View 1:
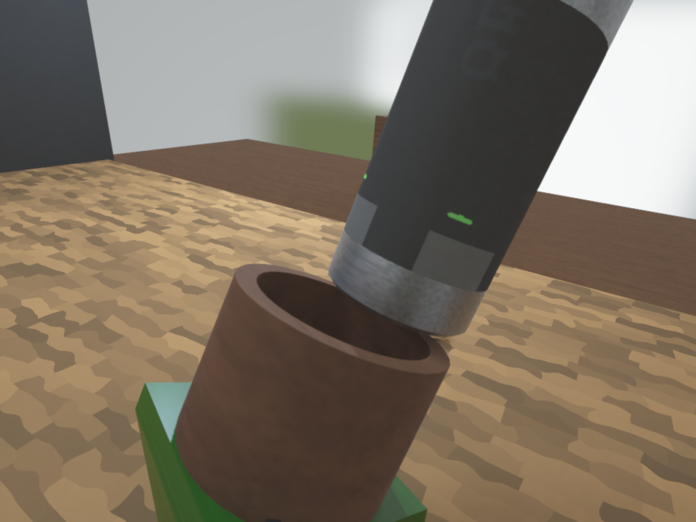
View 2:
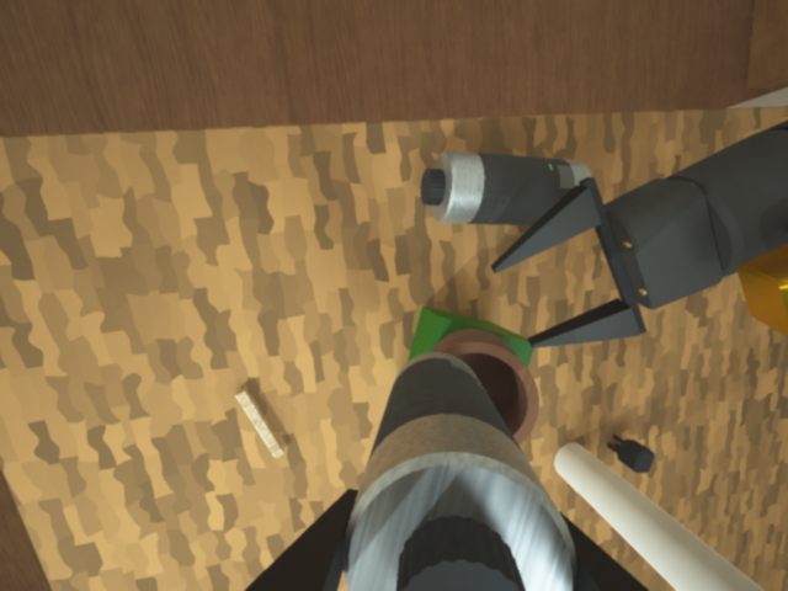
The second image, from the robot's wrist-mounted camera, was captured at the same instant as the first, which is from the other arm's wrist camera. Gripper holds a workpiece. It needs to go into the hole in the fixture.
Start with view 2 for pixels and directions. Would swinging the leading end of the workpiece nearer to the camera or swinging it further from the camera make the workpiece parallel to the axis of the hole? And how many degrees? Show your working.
If it were straight, the workpiece would be seen about 21° from end-on
It's seen about 19° from end-on
Its tail end leans 21 - 19 = 2° nearer to the camera, so its leading end points further from the camera
Answer: nearer, 2°
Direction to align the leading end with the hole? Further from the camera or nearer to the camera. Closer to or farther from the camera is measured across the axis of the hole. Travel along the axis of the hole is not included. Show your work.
View 2: leading end at (436, 395), hole at (476, 400)
View 1: leading end at (395, 299), hole at (344, 310)
Let g be the gap along the axis, d the offset away from view 2's camera, and s the offset to the right in view 2
s ≈ -25.4 mm
In view 2 it looks -5.0 mm out along the axis: 0.37 g + 0.92 d + 0.15 s = -5.0
In view 1 it looks 11.8 mm out along the axis: 0.97 g + 0.12 d - 0.22 s = 11.8
Solving: g = 6.9 mm, d = -4.1 mm
Answer: further
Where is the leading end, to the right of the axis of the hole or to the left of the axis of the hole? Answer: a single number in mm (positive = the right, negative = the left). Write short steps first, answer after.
Leading end at (436, 395), hole at (476, 400)
Gap along the axis ≈ 7.0 mm
Pushed straight in, it lands at (436, 391)
Its miss has a component of 39.8 px to the left
Scale that way ≈ 1.57 px/mm
Offset = 39.8 / 1.57 = 25.4 mm
Answer: -25.4
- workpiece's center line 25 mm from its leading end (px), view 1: (422, 239)
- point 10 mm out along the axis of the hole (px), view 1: (356, 284)
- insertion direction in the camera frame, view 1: [-0.40, 0.91, 0.14]
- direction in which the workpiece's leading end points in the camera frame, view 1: [-0.36, 0.90, 0.25]
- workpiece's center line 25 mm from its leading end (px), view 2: (437, 410)
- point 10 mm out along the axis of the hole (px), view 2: (477, 406)
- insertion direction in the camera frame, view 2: [0.19, -0.06, 0.98]
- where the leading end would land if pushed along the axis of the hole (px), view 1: (387, 315)
